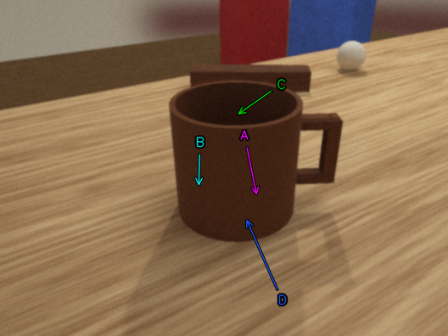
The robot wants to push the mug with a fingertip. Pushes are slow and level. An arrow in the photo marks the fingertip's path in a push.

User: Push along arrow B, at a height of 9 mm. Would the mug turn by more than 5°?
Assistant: Yes.
